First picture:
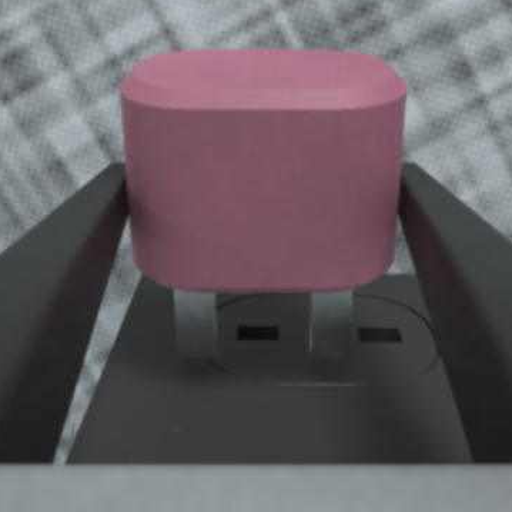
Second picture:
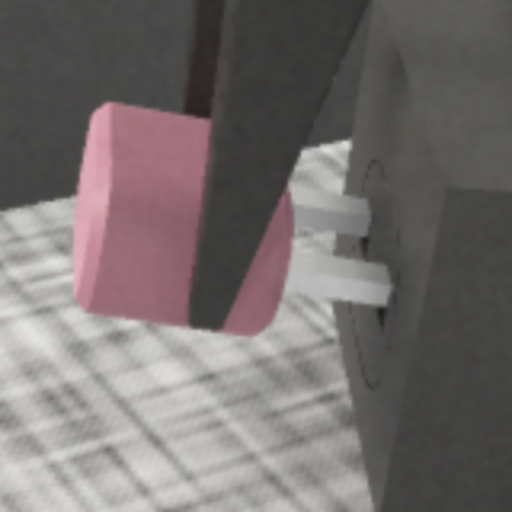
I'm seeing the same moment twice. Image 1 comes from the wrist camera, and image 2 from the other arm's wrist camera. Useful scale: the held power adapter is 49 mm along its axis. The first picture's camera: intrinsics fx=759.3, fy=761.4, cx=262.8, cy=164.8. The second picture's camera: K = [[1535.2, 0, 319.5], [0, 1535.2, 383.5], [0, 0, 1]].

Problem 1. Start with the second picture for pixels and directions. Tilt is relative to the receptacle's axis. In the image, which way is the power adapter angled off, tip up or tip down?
Tip down
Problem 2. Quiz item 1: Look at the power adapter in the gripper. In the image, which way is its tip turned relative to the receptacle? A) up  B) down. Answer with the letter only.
B
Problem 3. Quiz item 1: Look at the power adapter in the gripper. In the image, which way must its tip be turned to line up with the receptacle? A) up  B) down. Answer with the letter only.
A
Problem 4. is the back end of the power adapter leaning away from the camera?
no
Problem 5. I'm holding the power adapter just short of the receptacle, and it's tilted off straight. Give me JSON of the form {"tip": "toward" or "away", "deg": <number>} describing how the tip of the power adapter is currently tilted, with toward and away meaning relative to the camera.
{"tip": "away", "deg": 4}
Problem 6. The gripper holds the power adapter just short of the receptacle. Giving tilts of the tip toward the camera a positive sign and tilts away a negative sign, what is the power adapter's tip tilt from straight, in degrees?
-4°
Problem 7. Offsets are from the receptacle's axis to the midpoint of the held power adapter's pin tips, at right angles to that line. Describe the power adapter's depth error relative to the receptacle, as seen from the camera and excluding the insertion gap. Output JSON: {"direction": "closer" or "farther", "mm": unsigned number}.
{"direction": "closer", "mm": 13.8}
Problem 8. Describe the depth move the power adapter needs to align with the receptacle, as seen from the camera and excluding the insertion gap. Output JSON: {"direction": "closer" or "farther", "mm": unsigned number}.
{"direction": "farther", "mm": 13.8}
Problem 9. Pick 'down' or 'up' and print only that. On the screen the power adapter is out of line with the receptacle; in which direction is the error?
up
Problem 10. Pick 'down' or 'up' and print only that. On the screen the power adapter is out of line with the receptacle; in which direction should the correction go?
down
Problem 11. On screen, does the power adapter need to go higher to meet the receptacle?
No
